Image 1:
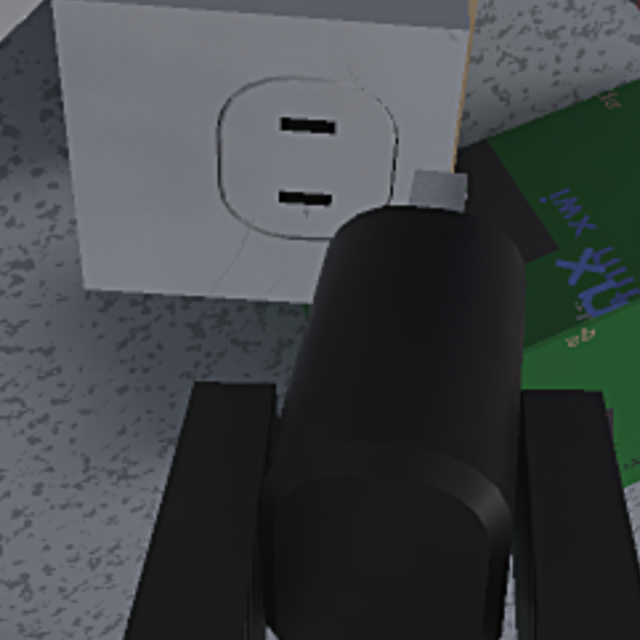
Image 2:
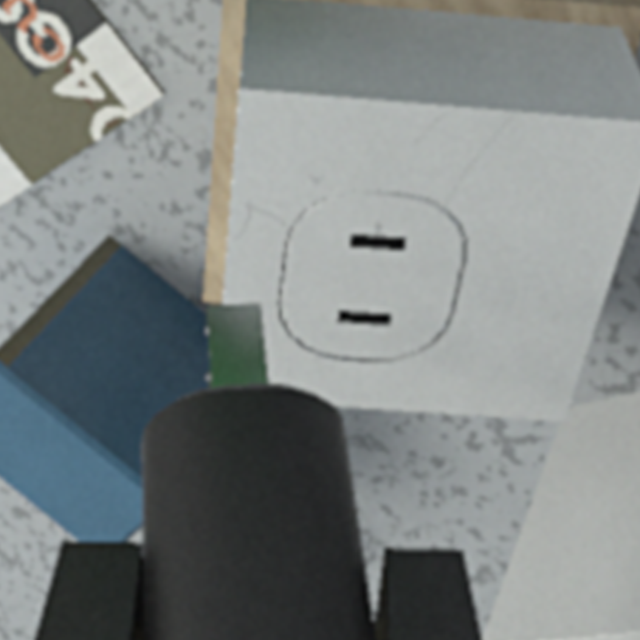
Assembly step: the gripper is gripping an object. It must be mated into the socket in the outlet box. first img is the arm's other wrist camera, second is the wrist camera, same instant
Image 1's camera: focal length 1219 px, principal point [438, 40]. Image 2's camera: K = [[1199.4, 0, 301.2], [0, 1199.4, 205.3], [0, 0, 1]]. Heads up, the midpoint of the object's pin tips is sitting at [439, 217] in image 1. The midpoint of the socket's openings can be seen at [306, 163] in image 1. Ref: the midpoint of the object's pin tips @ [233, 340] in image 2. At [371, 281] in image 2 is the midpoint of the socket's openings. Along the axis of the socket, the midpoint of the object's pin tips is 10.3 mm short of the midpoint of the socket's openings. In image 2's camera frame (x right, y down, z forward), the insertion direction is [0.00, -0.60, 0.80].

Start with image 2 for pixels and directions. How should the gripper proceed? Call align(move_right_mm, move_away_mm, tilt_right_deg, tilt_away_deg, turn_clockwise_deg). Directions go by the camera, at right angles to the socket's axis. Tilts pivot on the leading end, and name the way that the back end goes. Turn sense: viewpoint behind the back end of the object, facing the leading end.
align(17.1, -0.4, -6, -8, 3)
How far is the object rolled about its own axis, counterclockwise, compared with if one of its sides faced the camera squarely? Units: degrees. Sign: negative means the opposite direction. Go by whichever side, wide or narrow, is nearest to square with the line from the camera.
-3
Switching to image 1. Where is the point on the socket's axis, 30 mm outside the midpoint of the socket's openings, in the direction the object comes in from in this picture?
[283, 351]
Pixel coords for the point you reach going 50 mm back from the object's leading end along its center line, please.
[382, 572]
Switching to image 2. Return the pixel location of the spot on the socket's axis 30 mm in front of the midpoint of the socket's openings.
[384, 464]
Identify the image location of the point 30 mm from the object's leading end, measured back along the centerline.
[251, 569]
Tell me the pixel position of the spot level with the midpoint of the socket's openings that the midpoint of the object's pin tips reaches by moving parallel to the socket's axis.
[236, 284]
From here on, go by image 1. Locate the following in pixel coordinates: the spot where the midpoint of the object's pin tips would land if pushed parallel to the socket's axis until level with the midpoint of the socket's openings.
[439, 160]
